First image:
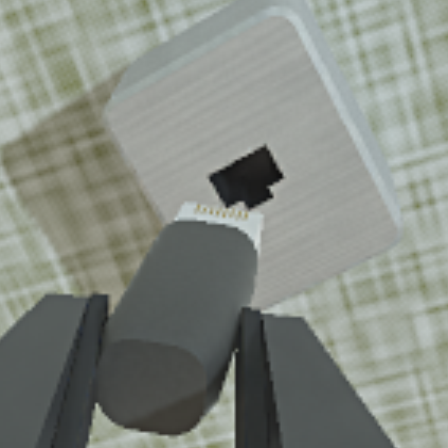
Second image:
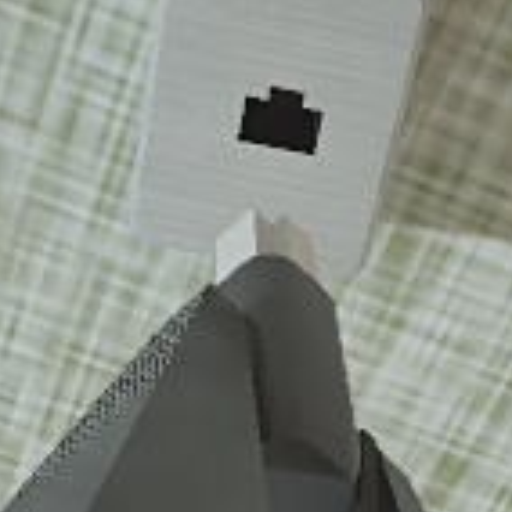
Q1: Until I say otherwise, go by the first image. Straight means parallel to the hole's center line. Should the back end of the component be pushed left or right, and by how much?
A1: Right, 5°
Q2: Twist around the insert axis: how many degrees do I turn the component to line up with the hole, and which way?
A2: 35°, counterclockwise
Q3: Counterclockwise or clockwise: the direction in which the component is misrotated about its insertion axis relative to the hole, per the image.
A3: clockwise
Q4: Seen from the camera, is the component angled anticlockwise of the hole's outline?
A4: No
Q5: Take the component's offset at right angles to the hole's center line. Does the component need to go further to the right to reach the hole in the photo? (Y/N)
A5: Y
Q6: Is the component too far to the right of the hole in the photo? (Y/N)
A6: N
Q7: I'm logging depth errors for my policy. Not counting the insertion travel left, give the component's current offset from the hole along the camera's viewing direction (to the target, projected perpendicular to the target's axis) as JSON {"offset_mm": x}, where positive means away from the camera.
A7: {"offset_mm": -4.3}
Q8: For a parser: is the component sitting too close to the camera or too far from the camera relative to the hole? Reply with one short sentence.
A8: It is too close to the camera.
